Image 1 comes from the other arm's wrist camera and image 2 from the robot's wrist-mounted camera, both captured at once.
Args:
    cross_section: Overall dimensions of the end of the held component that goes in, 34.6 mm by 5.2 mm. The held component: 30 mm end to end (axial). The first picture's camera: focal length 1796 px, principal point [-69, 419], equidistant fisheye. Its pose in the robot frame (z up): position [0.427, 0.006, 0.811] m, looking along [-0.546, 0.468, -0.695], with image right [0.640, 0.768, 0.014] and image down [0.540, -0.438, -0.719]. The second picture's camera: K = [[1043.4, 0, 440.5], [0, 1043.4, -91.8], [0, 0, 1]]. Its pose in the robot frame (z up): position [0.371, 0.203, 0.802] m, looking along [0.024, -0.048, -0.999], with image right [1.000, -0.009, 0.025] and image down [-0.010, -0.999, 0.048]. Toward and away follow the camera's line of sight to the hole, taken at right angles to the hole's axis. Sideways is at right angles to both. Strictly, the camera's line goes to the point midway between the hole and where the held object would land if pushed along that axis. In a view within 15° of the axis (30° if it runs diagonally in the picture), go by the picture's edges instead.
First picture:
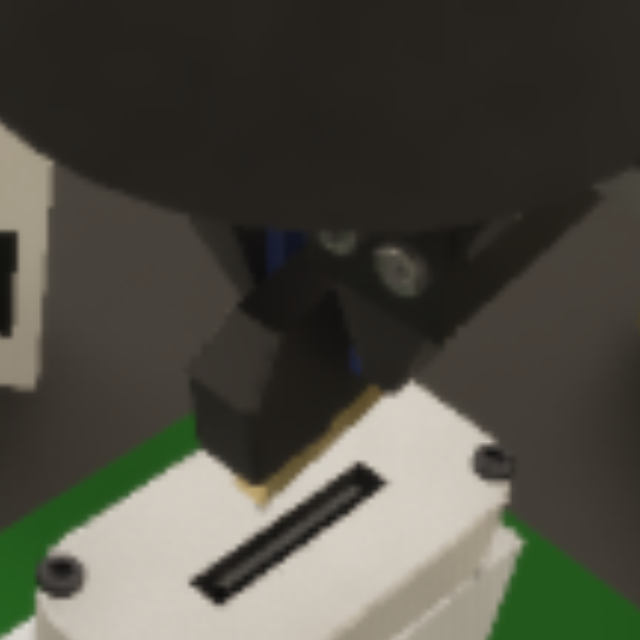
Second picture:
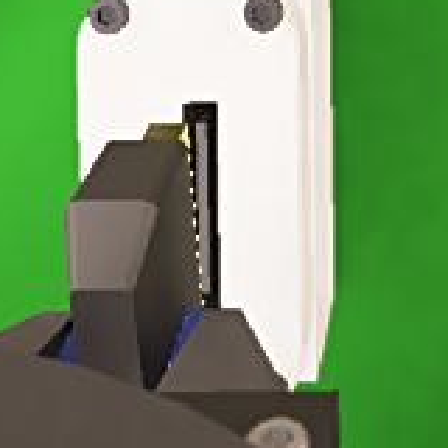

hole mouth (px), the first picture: [292, 531]
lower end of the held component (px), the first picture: [340, 413]
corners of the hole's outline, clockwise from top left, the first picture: [186, 582], [359, 460], [390, 483], [218, 608]
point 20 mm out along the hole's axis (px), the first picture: [316, 424]
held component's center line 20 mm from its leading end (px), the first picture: [337, 311]
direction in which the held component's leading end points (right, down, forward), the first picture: [0.20, 0.61, 0.77]
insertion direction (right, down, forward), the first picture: [-0.01, 0.72, 0.69]
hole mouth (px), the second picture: [201, 209]
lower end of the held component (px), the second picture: [178, 233]
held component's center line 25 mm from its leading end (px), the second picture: [125, 358]
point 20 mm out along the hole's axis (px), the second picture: [173, 257]
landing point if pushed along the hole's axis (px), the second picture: [207, 187]
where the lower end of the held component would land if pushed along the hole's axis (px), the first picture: [315, 522]
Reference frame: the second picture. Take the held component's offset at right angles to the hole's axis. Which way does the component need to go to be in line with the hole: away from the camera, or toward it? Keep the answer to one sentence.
It needs to go away from the camera.
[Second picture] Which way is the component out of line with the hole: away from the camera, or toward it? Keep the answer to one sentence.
It is out of line toward the camera.
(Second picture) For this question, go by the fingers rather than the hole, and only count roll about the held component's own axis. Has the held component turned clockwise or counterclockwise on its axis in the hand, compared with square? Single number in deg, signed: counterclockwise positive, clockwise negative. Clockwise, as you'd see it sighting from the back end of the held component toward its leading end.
0
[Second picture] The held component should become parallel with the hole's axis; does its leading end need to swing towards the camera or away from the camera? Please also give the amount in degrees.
away, 13°
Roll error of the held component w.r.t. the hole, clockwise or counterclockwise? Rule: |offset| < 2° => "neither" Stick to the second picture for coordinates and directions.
neither
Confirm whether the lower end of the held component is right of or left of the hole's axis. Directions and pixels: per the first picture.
right
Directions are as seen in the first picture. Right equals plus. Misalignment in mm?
2.7 mm
